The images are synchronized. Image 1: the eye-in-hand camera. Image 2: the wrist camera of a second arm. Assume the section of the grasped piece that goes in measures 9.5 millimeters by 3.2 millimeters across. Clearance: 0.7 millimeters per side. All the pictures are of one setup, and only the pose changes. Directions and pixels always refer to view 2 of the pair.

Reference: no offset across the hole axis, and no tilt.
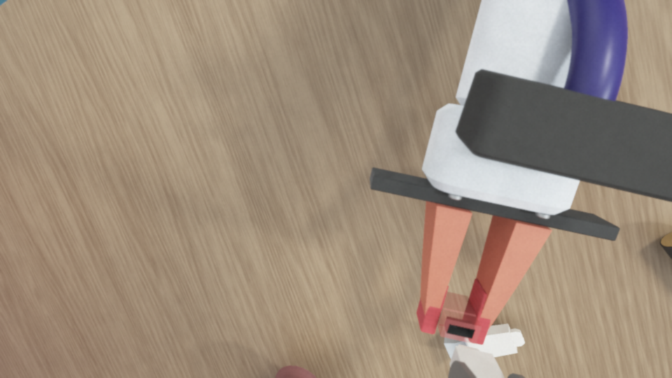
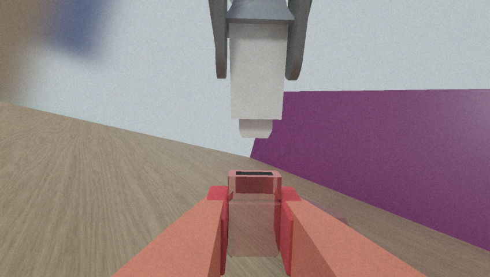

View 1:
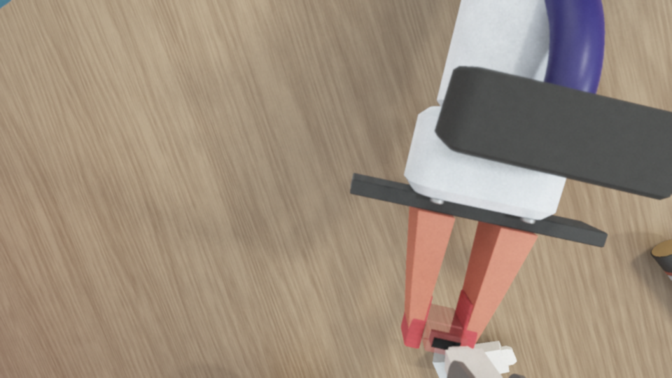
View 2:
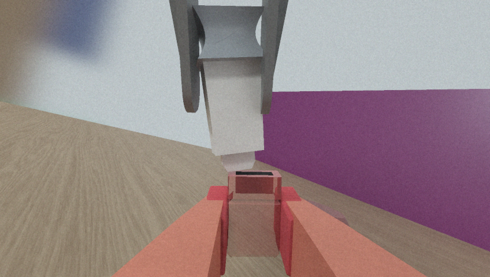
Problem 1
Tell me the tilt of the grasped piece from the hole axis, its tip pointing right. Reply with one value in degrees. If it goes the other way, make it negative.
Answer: 6.3
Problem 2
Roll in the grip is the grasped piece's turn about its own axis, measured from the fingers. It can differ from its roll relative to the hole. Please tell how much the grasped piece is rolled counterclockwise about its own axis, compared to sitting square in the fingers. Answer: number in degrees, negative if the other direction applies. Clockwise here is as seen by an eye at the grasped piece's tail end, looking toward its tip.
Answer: 12.9
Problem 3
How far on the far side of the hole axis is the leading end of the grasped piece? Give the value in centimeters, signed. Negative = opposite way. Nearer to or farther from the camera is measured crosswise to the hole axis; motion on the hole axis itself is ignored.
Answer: 0.0
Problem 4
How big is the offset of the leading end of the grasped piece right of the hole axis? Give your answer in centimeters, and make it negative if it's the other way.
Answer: -0.4
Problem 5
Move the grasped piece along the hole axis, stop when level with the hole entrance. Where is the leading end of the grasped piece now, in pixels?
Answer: (238, 173)
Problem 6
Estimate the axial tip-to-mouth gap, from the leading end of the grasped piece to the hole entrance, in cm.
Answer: 0.1 cm

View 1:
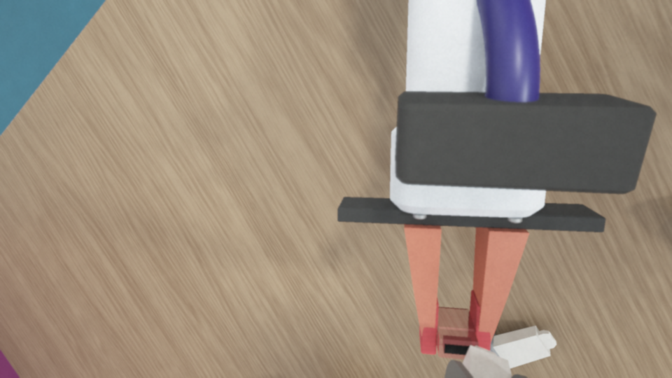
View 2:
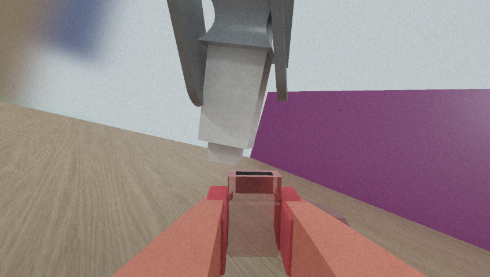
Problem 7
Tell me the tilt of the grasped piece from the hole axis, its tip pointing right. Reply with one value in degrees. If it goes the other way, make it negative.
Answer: -8.6
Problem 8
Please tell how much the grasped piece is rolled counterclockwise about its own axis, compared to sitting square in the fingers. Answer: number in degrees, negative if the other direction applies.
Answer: -2.3
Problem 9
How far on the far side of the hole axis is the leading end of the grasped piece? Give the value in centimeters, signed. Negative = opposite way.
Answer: -0.3
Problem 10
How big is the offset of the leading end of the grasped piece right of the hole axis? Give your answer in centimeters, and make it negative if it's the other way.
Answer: -0.9
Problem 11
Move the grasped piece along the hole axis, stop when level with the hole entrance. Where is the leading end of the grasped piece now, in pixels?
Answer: (223, 175)
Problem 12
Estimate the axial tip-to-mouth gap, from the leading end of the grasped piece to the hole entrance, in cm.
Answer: 0.4 cm

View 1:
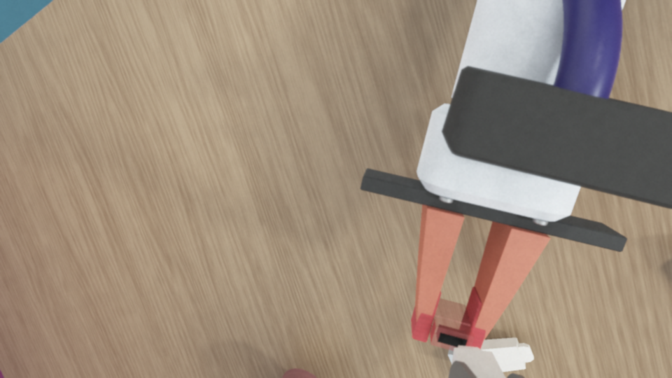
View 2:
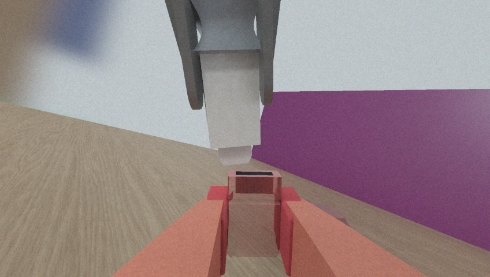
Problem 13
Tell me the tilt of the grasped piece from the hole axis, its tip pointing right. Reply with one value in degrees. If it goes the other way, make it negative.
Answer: 5.1
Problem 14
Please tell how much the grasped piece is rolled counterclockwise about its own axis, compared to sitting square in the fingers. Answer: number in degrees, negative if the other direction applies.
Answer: 8.3
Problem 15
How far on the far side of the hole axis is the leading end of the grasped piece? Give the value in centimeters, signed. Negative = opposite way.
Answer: 0.0
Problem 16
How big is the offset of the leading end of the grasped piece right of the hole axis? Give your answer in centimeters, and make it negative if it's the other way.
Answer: -0.6
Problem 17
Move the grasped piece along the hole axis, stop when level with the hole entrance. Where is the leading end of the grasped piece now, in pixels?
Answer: (235, 173)
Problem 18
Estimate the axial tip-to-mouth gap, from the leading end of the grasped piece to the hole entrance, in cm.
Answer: 0.3 cm

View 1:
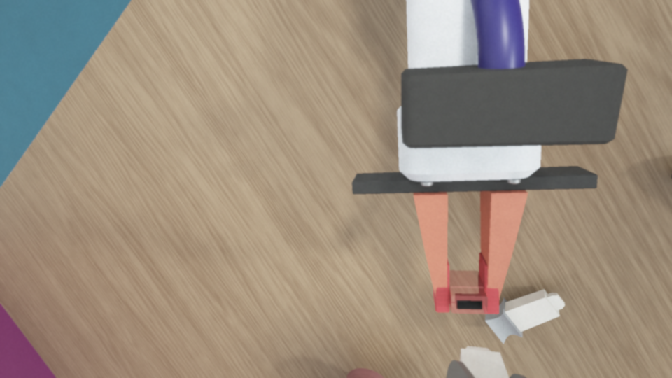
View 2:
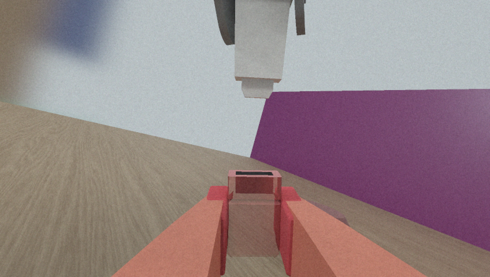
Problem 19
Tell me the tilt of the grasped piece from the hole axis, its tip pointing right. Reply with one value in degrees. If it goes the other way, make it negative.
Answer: -2.1
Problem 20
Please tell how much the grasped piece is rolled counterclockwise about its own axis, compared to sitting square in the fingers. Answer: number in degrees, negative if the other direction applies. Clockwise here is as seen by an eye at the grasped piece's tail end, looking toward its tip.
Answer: 13.5
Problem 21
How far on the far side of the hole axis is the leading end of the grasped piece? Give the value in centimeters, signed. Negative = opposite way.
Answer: 0.5
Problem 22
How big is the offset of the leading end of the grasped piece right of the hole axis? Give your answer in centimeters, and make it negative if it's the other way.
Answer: 0.0
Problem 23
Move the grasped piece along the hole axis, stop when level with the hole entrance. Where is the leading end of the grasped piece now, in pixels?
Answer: (254, 169)
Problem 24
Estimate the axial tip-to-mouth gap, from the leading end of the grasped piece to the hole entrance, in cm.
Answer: 2.2 cm
